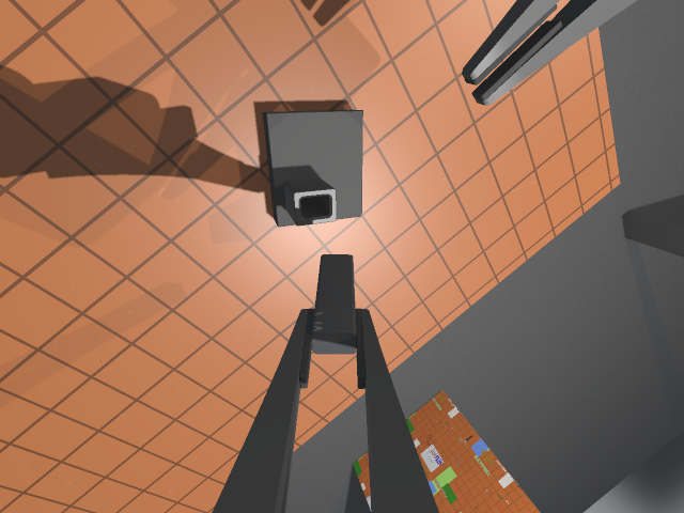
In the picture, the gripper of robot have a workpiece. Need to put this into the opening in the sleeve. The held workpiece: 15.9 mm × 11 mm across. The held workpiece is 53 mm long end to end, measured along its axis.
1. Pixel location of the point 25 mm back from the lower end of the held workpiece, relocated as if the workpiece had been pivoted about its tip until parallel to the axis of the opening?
x=355, y=288
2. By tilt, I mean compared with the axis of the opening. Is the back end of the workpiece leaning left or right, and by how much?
Left, 20°
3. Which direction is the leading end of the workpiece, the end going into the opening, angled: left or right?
right
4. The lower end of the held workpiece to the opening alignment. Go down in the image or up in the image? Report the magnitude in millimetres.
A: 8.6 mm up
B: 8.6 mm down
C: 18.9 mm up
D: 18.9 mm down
C
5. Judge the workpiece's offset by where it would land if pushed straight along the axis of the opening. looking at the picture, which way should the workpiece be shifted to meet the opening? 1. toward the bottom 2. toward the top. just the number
2
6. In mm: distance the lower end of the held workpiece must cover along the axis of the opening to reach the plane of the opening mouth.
35.2 mm
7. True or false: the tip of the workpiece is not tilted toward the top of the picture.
False
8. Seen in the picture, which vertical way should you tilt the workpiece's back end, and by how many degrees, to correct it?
Up, 6°
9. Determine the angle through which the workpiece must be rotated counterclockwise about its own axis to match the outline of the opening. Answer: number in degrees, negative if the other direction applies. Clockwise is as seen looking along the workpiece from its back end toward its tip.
0
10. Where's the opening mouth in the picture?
x=316, y=207
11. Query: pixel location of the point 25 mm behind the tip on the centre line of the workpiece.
x=335, y=295
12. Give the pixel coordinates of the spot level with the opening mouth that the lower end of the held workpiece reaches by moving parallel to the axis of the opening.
x=317, y=238
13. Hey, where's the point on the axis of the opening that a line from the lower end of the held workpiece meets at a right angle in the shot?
x=335, y=228
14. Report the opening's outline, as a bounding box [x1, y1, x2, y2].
[300, 195, 330, 219]
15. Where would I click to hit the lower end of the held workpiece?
x=337, y=264
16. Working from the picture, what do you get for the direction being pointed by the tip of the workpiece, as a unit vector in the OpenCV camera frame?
[0.01, -0.51, 0.86]
